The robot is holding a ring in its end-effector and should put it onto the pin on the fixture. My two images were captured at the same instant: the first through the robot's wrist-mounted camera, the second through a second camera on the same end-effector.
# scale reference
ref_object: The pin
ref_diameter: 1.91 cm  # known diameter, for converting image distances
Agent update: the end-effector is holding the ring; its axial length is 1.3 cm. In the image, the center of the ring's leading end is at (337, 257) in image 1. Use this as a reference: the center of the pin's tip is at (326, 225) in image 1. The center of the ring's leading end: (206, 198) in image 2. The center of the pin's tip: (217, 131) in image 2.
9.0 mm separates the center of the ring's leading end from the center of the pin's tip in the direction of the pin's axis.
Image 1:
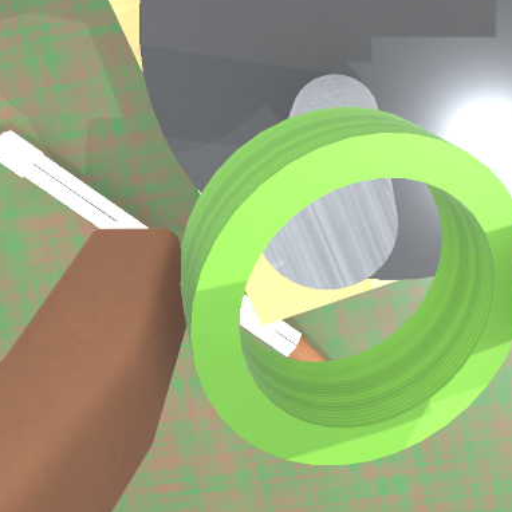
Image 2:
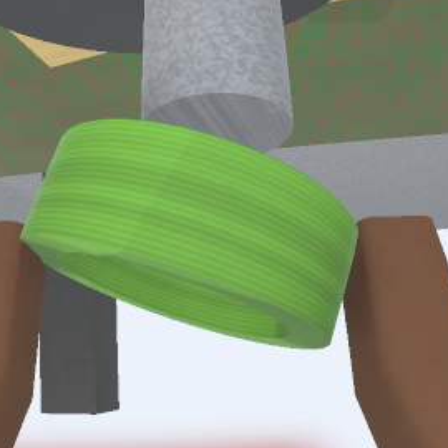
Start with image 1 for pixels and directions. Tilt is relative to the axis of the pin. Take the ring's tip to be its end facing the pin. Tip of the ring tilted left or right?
Left
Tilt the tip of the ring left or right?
Right
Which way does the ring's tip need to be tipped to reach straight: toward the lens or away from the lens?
Toward the lens, by 2.5°.
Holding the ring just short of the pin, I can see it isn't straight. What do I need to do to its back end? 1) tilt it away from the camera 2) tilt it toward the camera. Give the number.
1
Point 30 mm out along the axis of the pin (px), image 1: (315, 361)
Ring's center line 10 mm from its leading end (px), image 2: (179, 276)
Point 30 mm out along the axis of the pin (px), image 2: (224, 376)
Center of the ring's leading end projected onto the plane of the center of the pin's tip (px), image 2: (204, 130)
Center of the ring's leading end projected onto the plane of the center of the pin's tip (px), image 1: (338, 226)
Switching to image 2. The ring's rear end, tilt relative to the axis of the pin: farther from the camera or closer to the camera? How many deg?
0.5° farther
